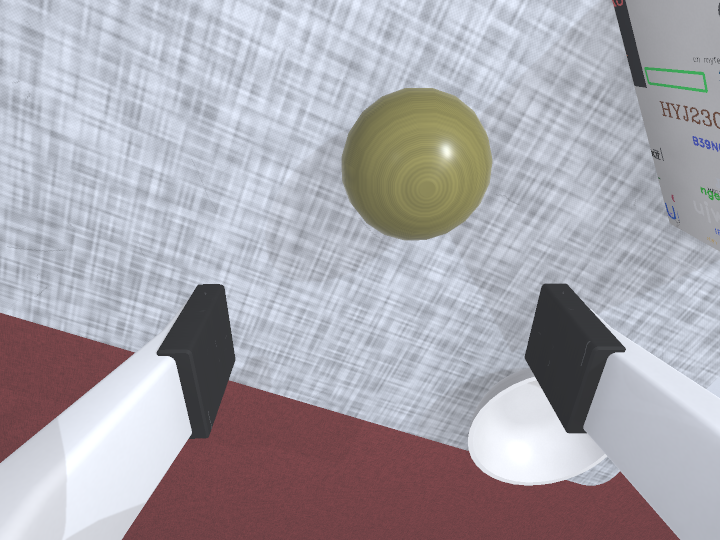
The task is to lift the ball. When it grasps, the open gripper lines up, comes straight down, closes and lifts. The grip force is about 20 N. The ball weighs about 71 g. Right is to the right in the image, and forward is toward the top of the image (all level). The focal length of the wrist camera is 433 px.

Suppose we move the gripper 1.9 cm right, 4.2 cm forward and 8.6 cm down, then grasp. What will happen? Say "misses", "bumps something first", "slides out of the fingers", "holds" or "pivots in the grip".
holds

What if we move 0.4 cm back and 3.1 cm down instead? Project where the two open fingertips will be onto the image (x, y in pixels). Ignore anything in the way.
(254, 280) and (494, 280)

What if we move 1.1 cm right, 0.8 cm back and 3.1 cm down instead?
(287, 291) and (525, 290)

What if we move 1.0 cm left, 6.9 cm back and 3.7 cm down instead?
(250, 410) and (445, 408)

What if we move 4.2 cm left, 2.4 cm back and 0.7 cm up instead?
(82, 414) and (377, 411)

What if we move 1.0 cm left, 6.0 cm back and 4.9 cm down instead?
(253, 373) and (441, 371)

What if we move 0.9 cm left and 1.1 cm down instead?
(208, 302) and (486, 301)

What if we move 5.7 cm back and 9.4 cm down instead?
(288, 310) and (444, 310)

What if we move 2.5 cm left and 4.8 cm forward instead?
(83, 140) and (461, 143)
